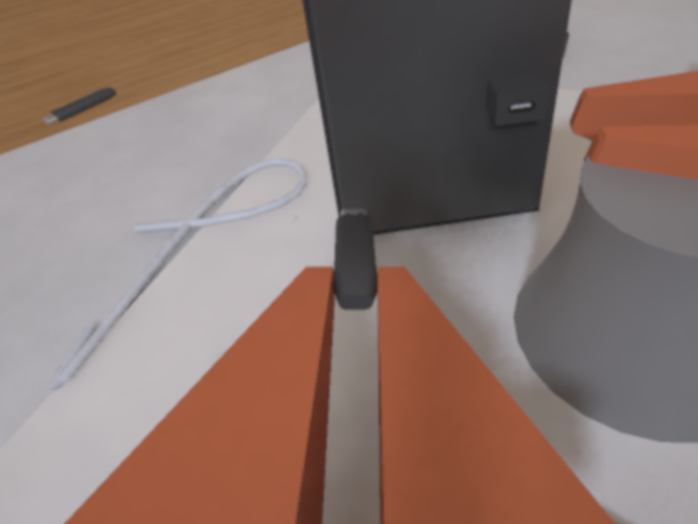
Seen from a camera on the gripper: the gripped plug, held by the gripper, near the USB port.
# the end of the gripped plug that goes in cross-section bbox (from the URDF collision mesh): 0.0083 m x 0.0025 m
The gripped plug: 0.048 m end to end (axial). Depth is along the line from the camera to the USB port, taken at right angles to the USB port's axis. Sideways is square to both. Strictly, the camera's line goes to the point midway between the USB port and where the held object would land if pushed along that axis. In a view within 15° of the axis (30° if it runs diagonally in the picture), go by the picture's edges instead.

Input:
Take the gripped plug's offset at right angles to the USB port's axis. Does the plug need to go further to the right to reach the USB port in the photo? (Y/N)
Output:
Y
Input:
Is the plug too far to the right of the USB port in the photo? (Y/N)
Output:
N
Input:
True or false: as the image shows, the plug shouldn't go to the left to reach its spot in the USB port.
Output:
True
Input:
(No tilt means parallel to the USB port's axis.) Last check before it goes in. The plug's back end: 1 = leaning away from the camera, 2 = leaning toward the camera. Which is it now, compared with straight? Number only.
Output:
2
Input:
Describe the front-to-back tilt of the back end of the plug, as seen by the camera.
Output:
Leaning toward the camera
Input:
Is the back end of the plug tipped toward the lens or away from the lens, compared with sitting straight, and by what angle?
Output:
Toward the lens, 12°
